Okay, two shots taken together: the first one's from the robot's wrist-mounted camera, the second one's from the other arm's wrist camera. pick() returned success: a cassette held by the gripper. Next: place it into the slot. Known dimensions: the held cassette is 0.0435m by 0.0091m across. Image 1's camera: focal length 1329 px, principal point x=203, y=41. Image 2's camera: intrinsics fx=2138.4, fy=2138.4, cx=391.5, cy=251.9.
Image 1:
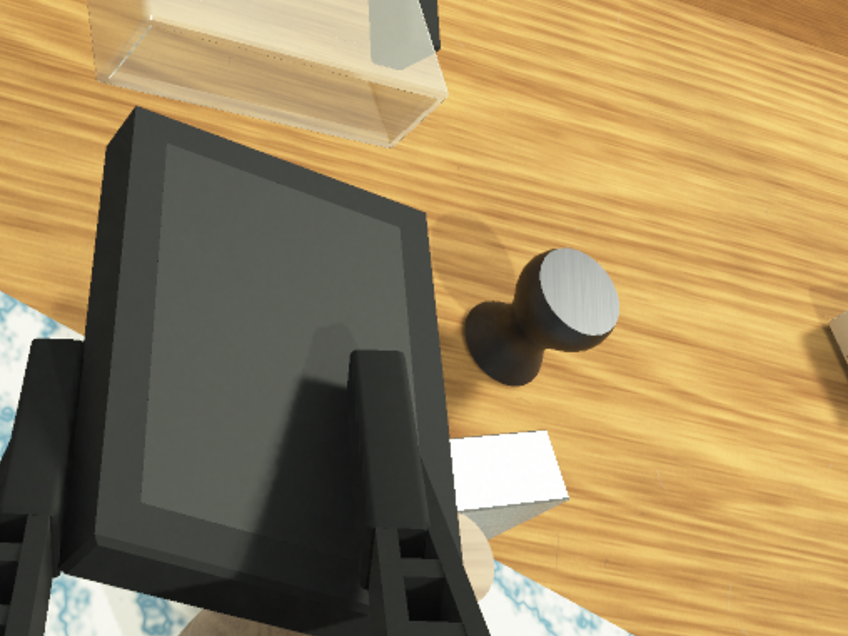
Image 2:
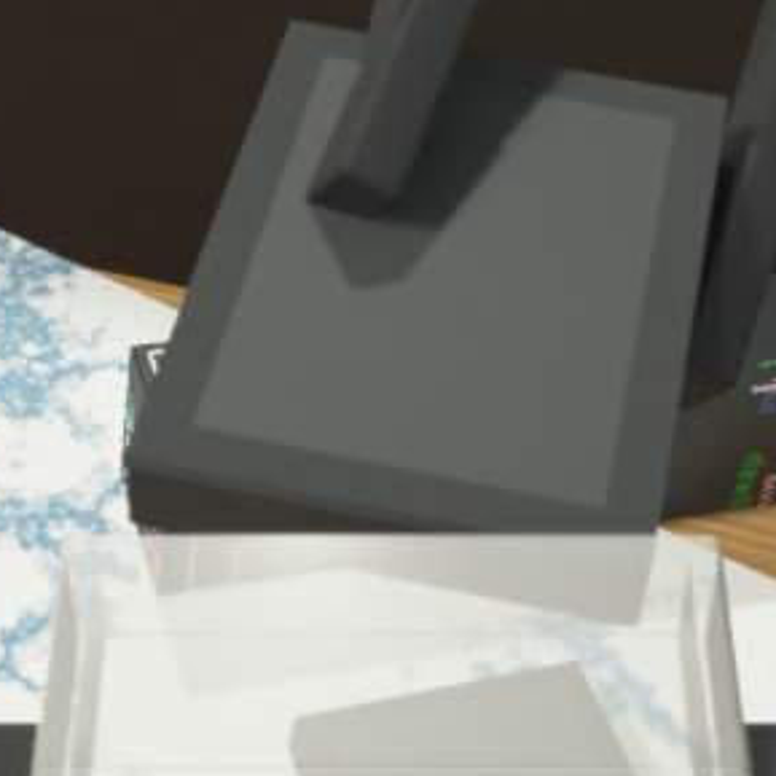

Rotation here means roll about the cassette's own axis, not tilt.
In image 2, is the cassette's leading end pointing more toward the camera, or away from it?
Toward

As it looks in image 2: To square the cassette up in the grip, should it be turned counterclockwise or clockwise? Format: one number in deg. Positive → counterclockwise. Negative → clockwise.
-26.8

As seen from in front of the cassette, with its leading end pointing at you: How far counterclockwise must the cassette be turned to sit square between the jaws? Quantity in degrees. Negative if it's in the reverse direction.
-26.8

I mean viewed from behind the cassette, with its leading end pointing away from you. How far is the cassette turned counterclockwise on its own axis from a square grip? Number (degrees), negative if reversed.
-26.8
